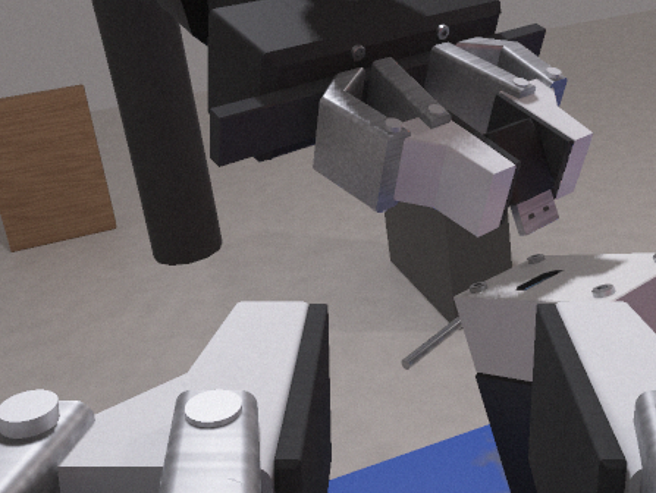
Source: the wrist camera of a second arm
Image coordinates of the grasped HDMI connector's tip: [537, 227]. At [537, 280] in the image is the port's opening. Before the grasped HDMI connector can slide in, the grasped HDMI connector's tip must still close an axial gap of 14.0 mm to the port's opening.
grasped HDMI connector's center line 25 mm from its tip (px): [510, 141]
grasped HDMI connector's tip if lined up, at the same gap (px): [523, 232]
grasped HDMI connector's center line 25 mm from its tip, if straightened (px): [511, 140]
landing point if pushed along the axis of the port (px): [551, 275]
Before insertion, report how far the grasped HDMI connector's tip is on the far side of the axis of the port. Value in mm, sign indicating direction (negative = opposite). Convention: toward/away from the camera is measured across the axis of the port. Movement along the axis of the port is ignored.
0.6
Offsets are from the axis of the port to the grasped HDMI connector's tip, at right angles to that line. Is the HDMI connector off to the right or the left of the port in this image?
The right
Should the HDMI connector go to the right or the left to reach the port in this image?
The left
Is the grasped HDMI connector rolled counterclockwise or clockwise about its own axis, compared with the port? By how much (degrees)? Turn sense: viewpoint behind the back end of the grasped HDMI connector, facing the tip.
counterclockwise, 2°
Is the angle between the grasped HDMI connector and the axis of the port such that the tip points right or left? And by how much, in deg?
right, 1°
